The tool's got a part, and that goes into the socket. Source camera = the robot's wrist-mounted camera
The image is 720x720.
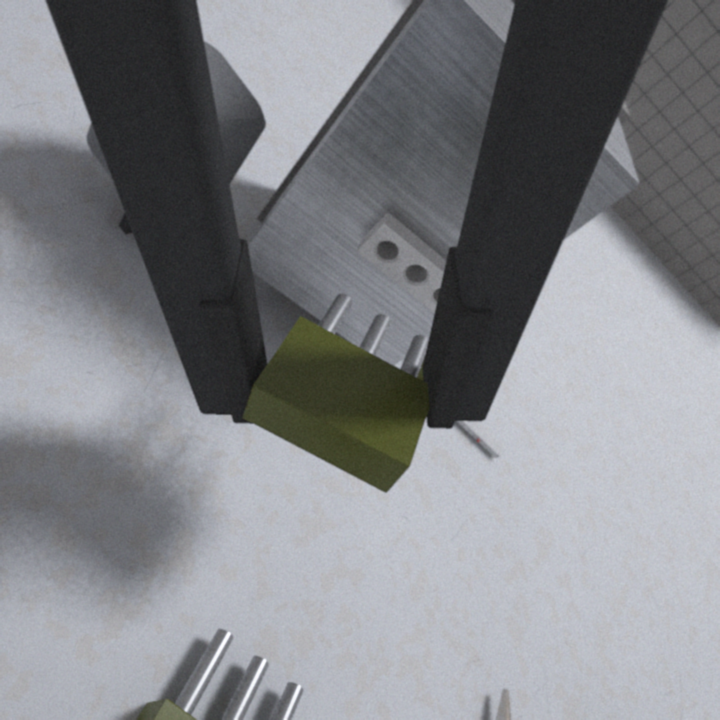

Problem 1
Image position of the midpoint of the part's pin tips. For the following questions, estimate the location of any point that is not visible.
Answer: (382, 321)
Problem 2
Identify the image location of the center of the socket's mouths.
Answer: (416, 274)
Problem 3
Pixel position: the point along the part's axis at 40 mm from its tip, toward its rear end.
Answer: (330, 426)
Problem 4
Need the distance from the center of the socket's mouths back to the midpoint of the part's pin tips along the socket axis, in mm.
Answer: 28.9 mm
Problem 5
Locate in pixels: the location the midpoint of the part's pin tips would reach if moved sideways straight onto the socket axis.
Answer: (401, 334)
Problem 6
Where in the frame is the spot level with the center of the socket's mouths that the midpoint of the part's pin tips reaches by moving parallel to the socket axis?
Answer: (399, 262)
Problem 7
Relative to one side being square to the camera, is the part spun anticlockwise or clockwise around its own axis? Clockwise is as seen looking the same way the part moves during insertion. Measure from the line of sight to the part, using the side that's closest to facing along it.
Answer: clockwise
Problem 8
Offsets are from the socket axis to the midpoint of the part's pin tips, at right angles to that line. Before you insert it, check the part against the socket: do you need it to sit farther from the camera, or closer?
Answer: Farther
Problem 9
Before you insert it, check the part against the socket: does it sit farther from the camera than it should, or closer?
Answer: Closer
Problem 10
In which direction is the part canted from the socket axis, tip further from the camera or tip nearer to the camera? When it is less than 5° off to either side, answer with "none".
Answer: none
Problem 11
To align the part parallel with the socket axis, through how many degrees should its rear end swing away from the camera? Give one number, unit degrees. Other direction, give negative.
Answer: 1
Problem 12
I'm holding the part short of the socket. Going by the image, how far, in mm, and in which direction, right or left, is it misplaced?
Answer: 6.0 mm, left
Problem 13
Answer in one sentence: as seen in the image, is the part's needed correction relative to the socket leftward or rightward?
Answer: Its needed correction is rightward.
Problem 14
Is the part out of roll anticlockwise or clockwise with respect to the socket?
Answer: anticlockwise
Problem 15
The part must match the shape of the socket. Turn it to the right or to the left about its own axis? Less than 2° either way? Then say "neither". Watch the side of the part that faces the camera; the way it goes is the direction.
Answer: right
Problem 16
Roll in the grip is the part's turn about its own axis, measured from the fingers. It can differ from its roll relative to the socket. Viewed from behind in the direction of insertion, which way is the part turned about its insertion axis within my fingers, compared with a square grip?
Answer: Clockwise
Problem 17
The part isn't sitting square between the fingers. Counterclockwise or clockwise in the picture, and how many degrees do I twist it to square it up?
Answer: Counterclockwise, 19°
